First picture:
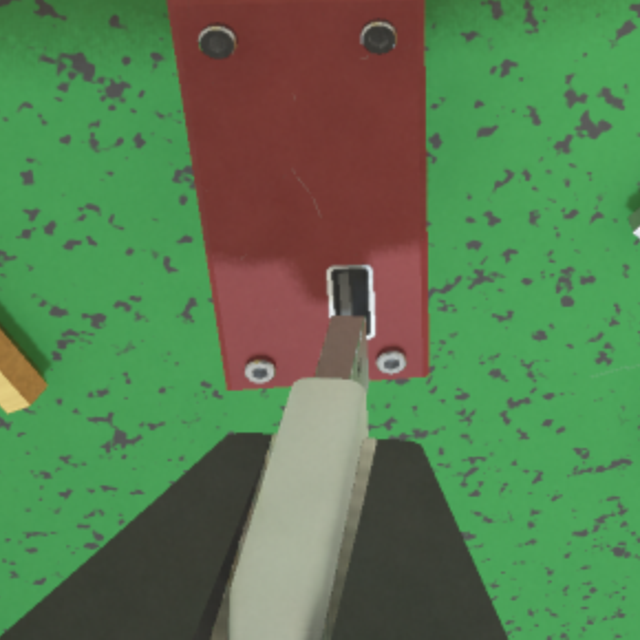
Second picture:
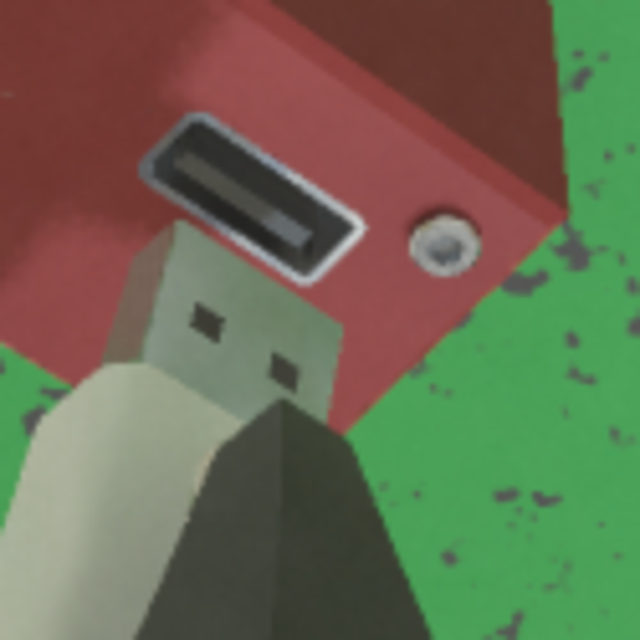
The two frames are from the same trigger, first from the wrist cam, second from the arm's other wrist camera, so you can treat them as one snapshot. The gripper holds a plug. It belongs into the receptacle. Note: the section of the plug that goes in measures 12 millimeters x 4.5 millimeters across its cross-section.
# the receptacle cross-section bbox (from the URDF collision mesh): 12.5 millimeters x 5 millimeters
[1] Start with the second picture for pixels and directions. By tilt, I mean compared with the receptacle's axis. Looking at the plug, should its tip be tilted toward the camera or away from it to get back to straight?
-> away
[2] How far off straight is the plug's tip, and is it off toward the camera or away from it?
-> 7°, toward the camera
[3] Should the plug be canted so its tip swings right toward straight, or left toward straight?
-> Left
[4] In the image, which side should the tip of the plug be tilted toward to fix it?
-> Left
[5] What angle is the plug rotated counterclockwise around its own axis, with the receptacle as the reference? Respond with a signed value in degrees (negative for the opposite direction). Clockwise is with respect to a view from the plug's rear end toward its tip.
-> 0
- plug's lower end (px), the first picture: [350, 348]
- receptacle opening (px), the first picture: [351, 303]
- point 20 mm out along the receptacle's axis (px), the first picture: [347, 419]
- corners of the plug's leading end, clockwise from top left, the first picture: [331, 313], [365, 315], [369, 382], [336, 381]
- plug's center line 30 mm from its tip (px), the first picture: [298, 565]
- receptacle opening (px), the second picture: [252, 198]
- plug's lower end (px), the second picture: [239, 291]
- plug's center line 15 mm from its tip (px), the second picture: [186, 512]
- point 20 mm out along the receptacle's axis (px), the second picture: [222, 436]
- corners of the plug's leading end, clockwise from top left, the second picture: [130, 257], [179, 214], [346, 324], [297, 365]
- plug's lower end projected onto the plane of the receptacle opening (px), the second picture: [251, 196]
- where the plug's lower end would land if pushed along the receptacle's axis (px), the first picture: [352, 302]
